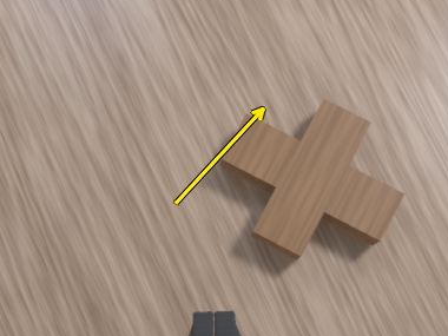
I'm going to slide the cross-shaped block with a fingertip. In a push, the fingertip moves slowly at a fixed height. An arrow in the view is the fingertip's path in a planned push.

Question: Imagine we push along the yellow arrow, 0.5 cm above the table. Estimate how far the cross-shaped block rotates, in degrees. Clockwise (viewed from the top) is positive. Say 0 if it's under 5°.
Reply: 37
